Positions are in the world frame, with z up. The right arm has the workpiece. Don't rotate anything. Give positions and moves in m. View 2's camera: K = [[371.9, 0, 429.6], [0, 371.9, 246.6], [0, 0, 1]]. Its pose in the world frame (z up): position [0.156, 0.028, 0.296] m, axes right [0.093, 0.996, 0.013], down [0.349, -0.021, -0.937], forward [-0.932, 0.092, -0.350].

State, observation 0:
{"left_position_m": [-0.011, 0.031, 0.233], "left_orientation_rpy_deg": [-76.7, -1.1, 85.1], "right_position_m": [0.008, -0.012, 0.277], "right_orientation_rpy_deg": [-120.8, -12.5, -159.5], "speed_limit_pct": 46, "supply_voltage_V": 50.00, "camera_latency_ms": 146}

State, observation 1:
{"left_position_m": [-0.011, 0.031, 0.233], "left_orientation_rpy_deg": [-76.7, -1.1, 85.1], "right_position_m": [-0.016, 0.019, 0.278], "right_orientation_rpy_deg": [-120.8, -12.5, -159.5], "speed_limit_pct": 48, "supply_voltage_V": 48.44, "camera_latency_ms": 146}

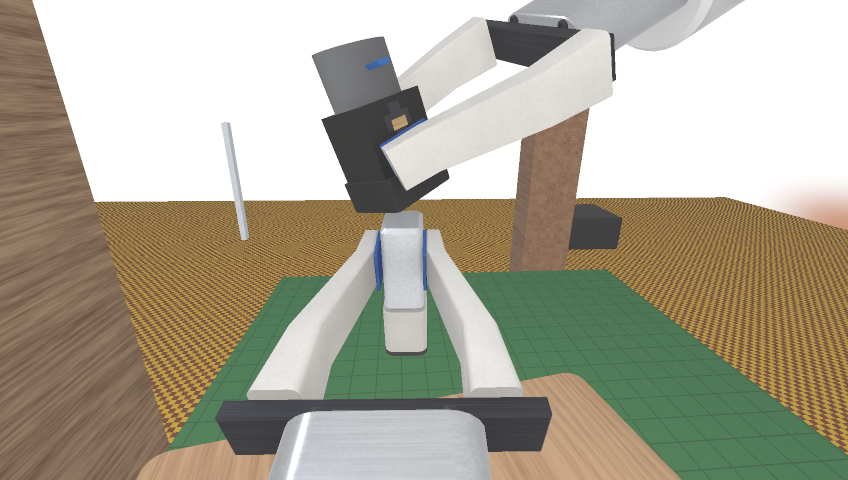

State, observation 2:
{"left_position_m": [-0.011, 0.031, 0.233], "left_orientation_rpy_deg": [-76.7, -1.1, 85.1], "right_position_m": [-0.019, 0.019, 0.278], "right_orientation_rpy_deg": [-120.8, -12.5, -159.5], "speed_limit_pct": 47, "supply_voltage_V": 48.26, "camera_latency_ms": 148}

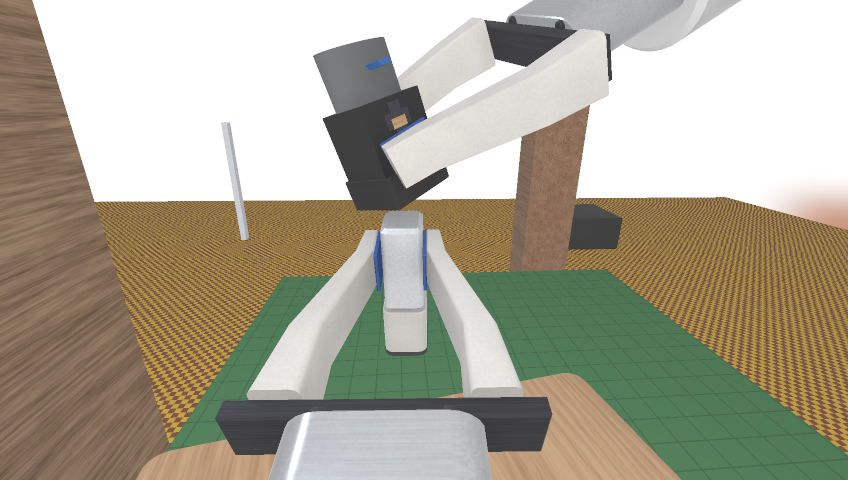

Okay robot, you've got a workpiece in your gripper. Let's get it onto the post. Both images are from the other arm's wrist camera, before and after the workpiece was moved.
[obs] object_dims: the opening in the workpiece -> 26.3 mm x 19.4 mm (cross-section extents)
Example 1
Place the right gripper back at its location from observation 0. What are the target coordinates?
[0.008, -0.012, 0.277]

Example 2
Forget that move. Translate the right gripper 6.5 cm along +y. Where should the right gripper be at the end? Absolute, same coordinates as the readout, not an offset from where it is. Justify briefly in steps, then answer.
Now at [-0.019, 0.019, 0.278]
Move by [0.000, 0.065, 0.000]
x: -0.019 + 0.000 = -0.019
y: 0.019 + 0.065 = 0.084
z: 0.278 + 0.000 = 0.278
So: [-0.019, 0.084, 0.278]

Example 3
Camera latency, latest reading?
148 ms
